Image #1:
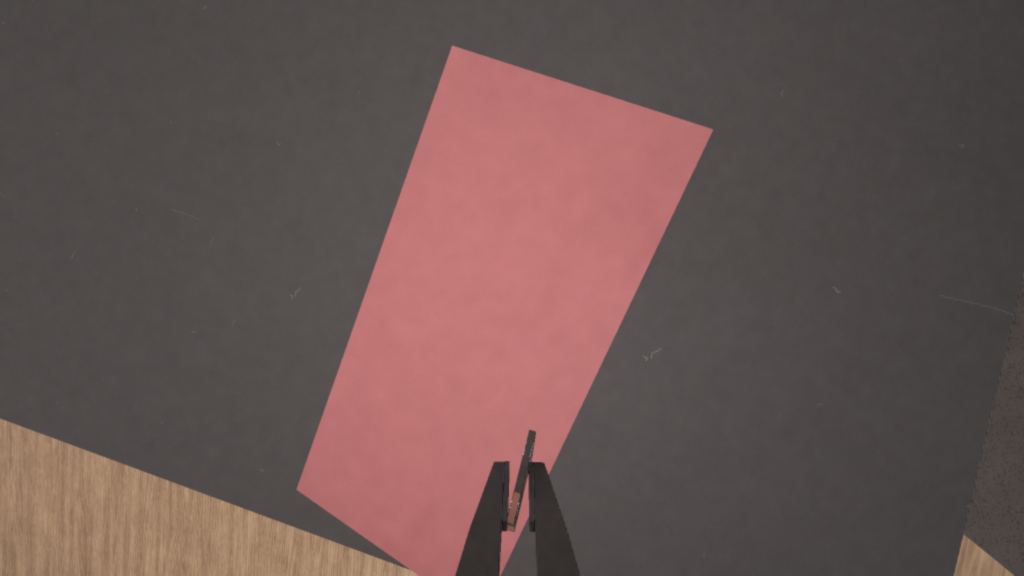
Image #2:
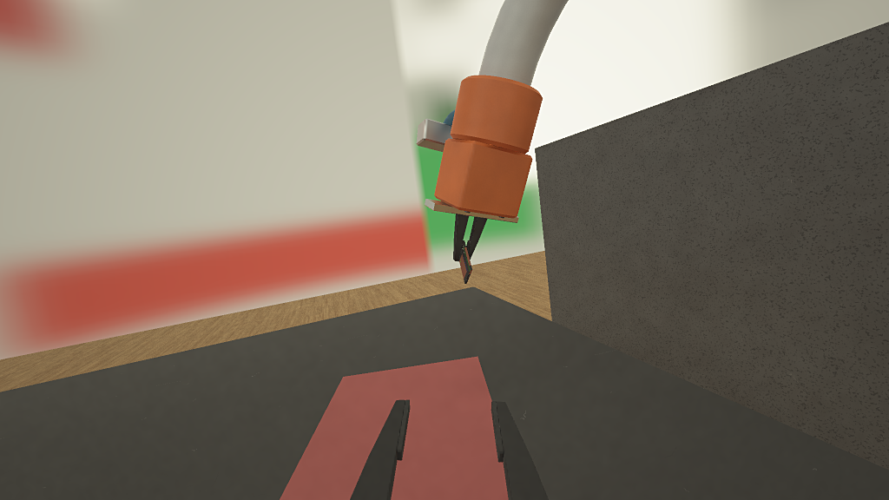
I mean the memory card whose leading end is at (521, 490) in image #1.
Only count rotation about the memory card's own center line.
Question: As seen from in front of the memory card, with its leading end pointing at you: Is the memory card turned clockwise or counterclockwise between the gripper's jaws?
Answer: Counterclockwise

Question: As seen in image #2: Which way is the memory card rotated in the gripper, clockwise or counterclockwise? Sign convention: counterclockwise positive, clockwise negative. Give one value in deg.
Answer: 14.8

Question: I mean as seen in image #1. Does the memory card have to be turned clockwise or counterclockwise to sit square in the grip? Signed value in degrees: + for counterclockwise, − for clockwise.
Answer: 14.8

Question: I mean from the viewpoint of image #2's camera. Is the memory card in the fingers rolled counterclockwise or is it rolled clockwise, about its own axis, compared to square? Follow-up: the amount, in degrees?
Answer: Counterclockwise, 14.8°
